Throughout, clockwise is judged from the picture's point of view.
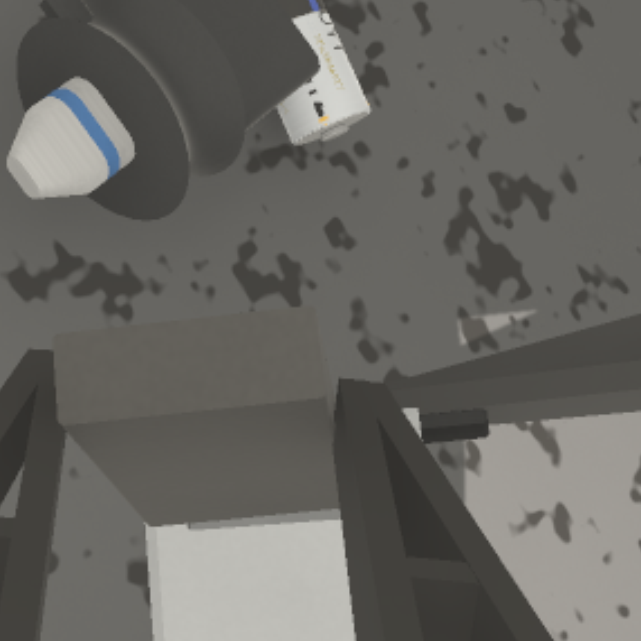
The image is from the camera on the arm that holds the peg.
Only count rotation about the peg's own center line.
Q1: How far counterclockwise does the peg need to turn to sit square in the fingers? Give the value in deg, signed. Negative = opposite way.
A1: -10
